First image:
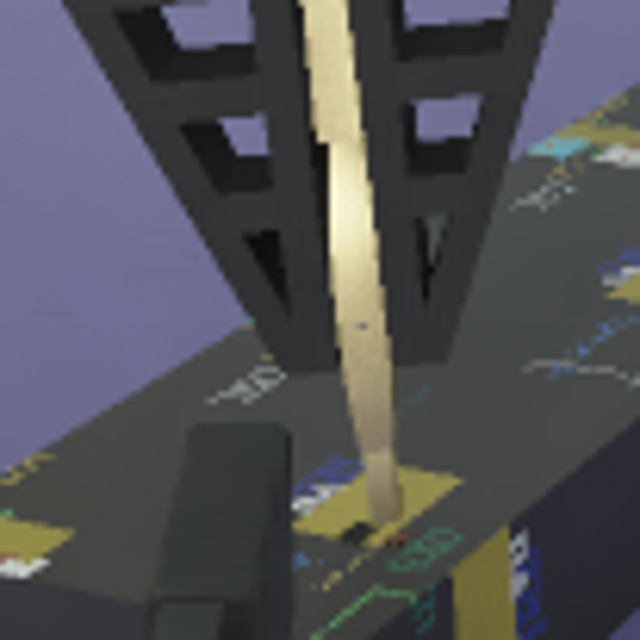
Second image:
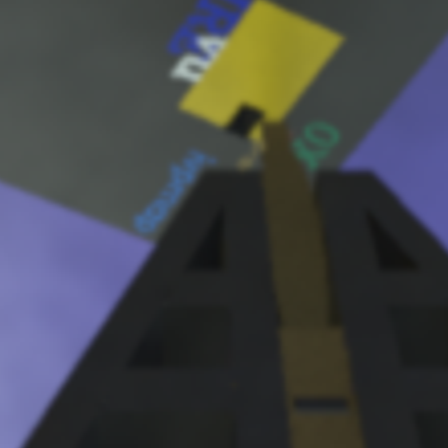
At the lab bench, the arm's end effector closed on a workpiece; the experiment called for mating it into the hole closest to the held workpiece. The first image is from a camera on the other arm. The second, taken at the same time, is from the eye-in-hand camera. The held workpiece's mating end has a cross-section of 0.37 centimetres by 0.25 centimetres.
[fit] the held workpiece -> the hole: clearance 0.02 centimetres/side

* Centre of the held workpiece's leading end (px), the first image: (386, 517)
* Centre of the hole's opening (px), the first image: (358, 533)
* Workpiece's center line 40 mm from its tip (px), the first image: (341, 73)
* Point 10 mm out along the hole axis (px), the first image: (347, 432)
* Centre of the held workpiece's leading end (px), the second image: (273, 137)
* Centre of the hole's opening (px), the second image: (244, 120)
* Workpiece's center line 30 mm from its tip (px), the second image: (302, 341)
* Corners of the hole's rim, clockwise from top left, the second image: (242, 101), (267, 112), (246, 140), (221, 129)
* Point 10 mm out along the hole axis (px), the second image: (252, 196)
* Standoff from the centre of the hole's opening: 0.2 cm
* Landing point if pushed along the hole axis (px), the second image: (272, 125)
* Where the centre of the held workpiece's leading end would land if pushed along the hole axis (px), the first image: (388, 534)
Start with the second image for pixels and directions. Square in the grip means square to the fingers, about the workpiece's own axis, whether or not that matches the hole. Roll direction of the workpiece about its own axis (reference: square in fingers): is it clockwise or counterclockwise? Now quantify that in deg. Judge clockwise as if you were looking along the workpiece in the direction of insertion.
Can't tell exactly from this view: somewhere between 25 degrees clockwise and 9 degrees counterclockwise. A closer look or another angle would help.
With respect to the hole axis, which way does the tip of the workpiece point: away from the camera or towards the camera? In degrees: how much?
Away, 14 degrees
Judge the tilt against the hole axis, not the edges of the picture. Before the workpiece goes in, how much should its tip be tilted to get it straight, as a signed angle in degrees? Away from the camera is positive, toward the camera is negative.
-14°
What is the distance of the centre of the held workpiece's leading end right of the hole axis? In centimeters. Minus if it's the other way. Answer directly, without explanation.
0.3
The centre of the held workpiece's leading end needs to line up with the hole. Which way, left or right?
Left
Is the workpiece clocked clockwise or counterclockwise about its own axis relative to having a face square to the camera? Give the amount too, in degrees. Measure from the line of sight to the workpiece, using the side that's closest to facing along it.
Unclear from this view: probably between 12 degrees clockwise and 21 degrees counterclockwise. I'd look again from closer, or from another side.
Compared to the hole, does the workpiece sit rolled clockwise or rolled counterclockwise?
Counterclockwise
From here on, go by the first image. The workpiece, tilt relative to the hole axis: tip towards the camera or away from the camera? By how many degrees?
Towards, 14 degrees
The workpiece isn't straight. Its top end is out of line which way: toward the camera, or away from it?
away
